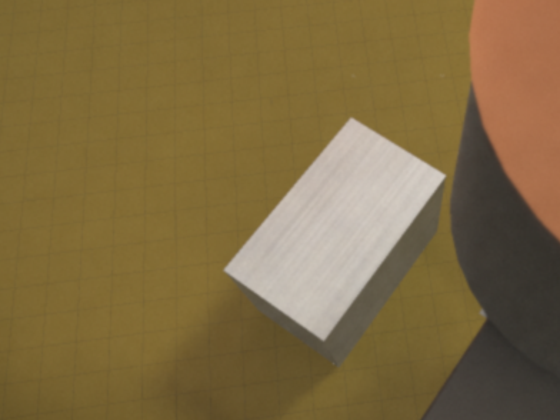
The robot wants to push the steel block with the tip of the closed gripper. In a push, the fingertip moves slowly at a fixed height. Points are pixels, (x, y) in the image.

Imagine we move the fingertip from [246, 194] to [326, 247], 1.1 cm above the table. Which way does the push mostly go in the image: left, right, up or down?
right

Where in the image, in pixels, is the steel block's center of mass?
[344, 247]

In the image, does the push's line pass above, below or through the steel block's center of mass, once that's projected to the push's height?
Through it

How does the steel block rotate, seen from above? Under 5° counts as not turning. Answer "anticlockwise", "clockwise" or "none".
none
